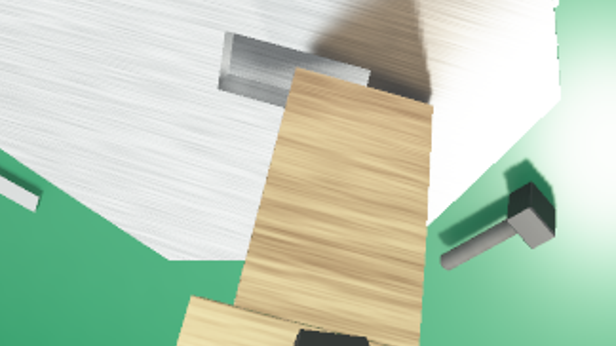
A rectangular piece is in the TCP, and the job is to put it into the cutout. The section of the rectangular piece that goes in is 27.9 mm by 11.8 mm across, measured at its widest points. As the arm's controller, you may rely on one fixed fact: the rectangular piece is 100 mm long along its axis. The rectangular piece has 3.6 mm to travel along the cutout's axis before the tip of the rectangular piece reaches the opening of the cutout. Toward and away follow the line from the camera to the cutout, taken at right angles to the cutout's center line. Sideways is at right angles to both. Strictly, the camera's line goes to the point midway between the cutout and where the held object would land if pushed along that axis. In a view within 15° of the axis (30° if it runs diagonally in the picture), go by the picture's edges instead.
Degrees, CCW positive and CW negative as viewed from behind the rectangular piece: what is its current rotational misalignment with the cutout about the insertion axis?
-4.5°

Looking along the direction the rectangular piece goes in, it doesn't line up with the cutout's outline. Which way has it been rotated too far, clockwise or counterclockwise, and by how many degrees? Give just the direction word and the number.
clockwise 4.5

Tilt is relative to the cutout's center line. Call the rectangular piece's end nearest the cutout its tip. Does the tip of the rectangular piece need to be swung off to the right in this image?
Yes.

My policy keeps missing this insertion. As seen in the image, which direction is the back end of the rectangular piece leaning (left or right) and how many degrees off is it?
Right, 7.9 degrees

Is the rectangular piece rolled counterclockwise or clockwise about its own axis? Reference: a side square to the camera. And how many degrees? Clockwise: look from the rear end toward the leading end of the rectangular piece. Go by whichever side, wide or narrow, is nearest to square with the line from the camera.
8.2° clockwise

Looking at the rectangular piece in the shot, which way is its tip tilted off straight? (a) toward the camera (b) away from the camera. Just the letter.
a

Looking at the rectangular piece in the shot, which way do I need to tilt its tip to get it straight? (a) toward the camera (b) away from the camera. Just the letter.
b

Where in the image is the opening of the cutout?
[291, 79]

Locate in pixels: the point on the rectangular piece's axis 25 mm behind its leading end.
[343, 194]

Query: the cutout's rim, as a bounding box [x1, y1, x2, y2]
[217, 30, 370, 128]

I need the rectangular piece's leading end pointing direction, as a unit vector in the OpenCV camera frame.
[0.14, -0.71, 0.69]

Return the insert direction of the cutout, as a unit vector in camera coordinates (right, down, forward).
[0.24, -0.62, 0.75]

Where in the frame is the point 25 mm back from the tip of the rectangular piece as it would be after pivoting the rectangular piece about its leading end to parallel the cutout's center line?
[328, 181]

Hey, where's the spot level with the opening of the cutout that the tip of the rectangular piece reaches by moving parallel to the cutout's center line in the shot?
[360, 99]

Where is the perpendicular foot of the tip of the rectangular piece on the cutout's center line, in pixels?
[286, 88]

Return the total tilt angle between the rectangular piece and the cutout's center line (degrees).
8.7
